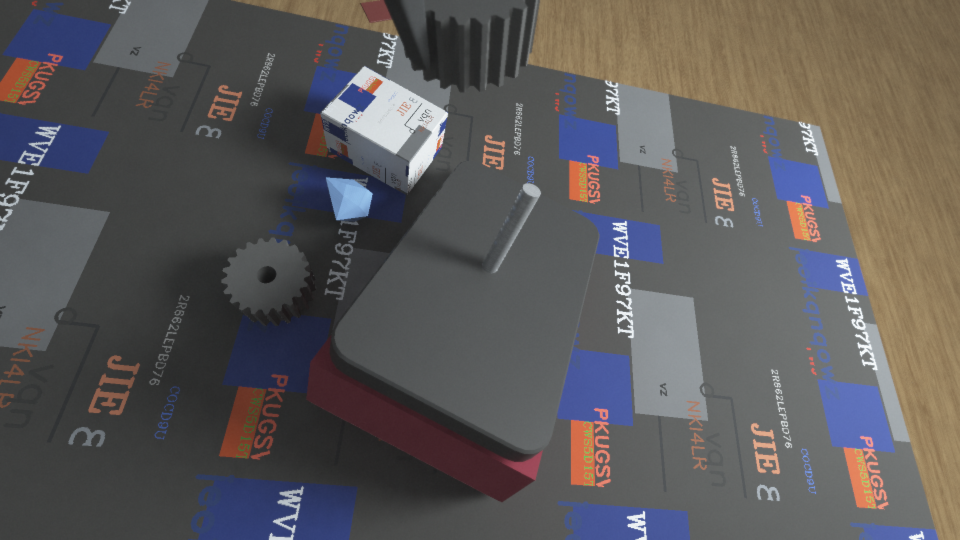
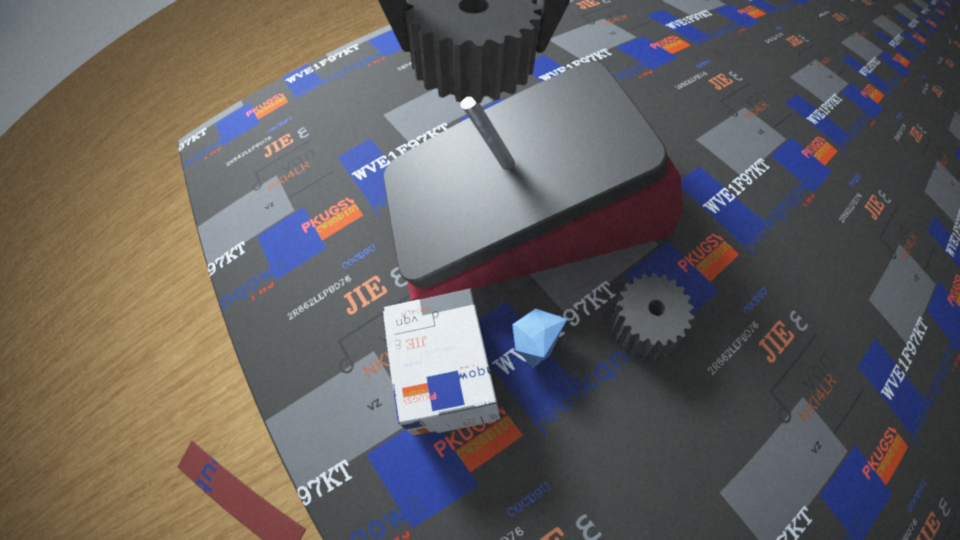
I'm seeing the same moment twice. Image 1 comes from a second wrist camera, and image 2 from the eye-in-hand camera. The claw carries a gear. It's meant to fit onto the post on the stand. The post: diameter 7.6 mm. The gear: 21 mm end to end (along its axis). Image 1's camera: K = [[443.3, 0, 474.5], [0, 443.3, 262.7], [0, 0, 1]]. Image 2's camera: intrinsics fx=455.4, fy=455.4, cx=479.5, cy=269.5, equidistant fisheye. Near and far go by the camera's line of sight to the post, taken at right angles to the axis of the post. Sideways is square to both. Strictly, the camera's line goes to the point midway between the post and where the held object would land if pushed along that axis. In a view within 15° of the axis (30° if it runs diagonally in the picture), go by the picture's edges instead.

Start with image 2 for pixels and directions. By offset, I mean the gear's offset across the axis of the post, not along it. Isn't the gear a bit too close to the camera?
Yes

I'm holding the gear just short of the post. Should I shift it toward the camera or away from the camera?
I should shift it away from the camera.

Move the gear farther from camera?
Yes

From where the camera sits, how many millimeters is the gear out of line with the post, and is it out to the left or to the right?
9.4 mm, to the right

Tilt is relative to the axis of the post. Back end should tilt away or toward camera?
away

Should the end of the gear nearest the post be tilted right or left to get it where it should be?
right
